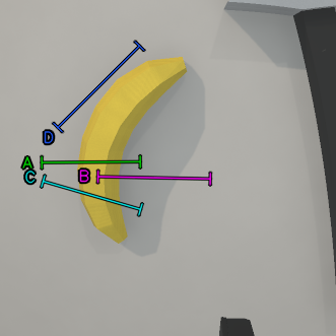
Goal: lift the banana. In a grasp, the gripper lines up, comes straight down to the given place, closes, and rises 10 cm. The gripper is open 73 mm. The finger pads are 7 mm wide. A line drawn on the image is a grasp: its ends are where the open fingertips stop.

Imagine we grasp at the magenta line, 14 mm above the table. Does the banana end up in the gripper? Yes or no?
No
